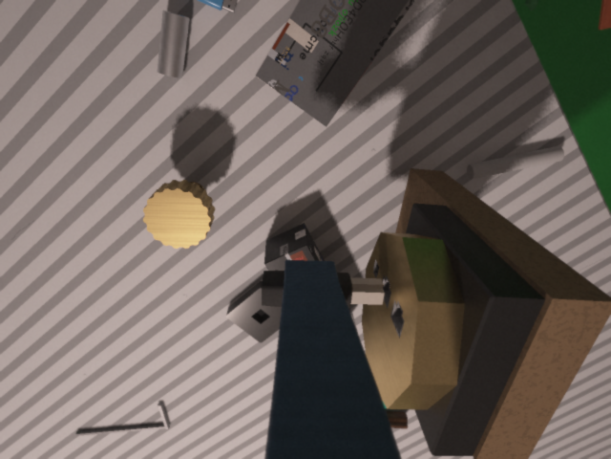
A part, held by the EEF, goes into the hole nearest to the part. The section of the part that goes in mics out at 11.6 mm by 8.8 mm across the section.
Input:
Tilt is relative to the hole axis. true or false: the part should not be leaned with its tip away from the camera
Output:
false
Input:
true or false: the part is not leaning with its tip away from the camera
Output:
true
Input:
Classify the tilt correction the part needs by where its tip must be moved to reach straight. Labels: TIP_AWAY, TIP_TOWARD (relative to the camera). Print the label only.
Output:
TIP_AWAY
